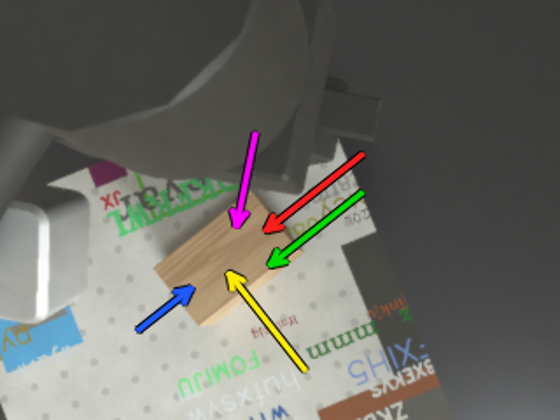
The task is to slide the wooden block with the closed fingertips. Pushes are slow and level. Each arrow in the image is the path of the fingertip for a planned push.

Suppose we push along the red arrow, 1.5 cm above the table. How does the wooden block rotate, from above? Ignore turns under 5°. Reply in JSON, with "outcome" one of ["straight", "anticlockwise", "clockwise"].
{"outcome": "straight"}

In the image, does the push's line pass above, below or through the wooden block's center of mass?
Through it

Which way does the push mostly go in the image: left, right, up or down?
left

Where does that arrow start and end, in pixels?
From (362, 154) to (266, 230)
